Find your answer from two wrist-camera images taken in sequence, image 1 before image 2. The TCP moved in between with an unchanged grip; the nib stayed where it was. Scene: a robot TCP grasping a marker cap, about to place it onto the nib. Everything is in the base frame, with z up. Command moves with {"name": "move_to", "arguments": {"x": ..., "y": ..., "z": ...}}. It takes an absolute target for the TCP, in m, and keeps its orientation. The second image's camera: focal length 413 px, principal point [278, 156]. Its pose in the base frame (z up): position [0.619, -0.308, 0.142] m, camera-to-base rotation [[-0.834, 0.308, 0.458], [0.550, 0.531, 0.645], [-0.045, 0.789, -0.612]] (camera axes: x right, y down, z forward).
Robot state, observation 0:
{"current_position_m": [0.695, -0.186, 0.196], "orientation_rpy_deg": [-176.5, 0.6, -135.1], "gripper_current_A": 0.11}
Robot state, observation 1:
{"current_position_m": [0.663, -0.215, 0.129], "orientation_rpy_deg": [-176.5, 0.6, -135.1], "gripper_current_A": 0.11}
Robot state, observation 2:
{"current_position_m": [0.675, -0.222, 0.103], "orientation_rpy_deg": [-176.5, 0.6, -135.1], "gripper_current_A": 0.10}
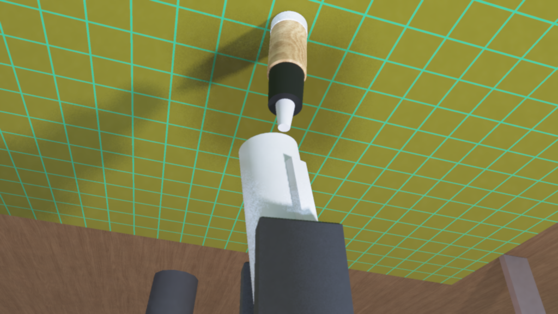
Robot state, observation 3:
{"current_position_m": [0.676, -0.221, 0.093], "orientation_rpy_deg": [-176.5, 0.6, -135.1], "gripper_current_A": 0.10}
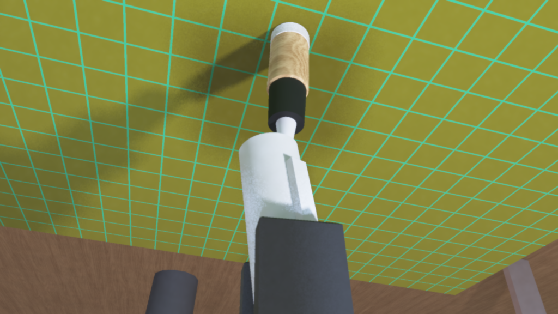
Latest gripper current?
0.10 A
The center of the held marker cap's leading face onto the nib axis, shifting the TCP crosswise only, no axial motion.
{"name": "move_to", "arguments": {"x": 0.672, "y": -0.217, "z": 0.093}}
